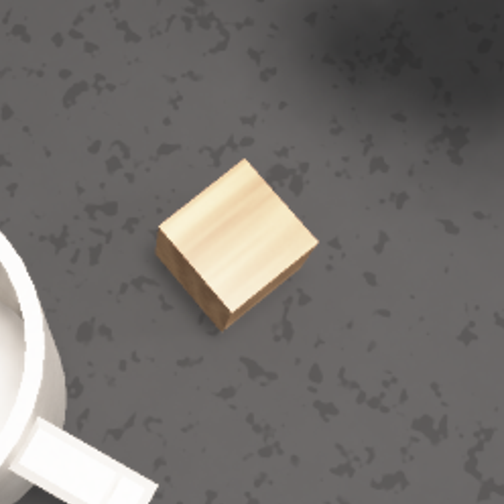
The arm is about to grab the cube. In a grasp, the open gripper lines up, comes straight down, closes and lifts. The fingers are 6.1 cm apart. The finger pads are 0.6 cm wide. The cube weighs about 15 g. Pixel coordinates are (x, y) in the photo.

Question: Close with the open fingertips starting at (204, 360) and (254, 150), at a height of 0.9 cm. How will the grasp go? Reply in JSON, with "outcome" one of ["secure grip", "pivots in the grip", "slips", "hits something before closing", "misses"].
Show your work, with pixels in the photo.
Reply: Way in: clear.
The fingers overlap it by 2.0 cm from their tips.
Width at the pads: 3.9 cm
Once gripped, the pads press on it about 10° from head-on.
Weight: about 15 g
Center of mass: (232, 248), 0.0 cm horizontally from the middle of where it's gripped
The pads can hold that.
Answer: {"outcome": "secure grip"}
